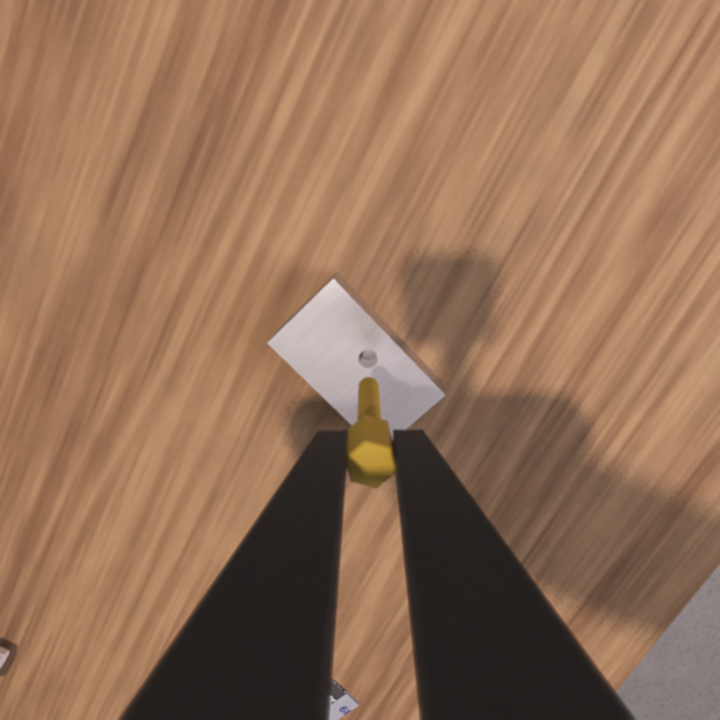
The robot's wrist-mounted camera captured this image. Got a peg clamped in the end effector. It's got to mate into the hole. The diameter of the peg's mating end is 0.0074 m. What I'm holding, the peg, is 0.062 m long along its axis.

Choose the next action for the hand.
It's lined up and straight, so push it straight in.
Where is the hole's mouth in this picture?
x=368, y=358
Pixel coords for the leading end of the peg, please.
x=368, y=385
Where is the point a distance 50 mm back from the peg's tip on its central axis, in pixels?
x=370, y=445
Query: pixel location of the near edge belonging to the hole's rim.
x=367, y=349
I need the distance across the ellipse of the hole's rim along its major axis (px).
19 px
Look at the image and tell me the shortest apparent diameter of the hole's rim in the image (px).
18 px
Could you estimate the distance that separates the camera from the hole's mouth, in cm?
22.3 cm
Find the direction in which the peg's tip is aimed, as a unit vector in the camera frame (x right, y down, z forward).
[0.01, -0.27, 0.96]
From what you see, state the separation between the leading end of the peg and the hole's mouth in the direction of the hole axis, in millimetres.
36 mm
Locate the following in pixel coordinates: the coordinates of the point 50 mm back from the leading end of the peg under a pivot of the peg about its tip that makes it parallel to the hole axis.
x=369, y=445
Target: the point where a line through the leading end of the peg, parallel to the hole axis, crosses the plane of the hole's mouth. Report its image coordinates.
x=368, y=358
